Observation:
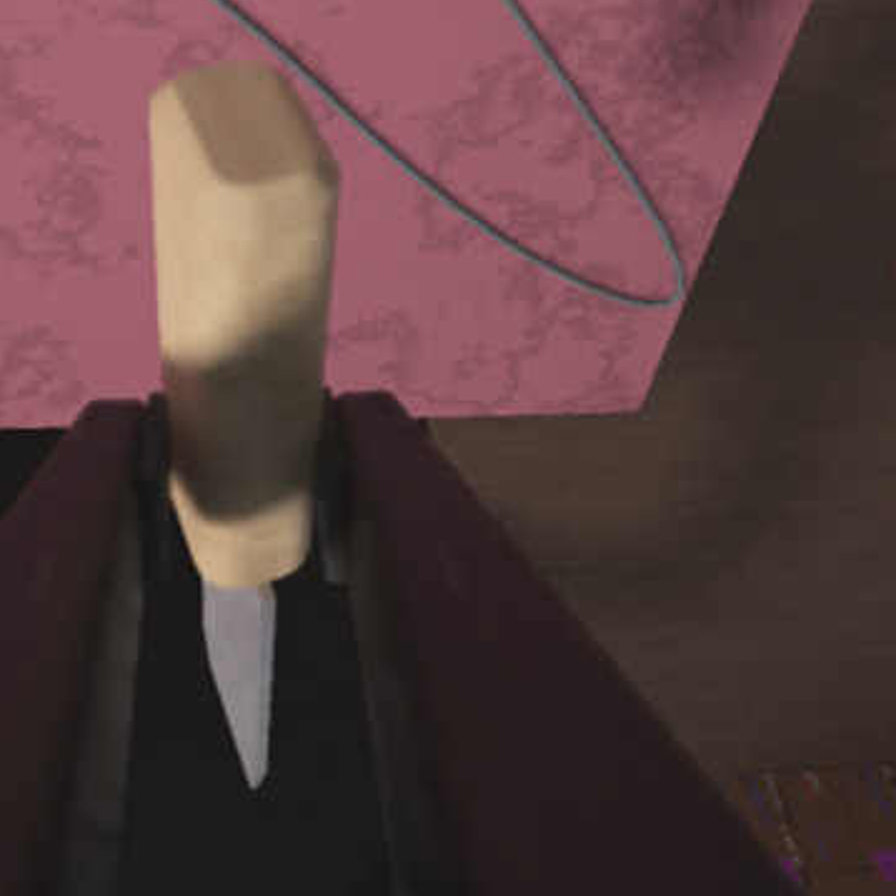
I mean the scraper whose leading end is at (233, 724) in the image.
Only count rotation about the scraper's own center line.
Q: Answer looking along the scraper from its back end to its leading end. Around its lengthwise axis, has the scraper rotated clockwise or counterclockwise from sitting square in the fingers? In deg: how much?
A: Counterclockwise, 18 degrees
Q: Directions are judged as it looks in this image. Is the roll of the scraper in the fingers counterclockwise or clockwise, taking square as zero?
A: Counterclockwise
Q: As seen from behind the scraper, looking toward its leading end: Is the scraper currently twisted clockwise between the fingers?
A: No
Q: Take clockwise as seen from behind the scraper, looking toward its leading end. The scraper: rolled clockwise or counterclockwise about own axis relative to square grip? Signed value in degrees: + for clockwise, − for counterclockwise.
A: -18
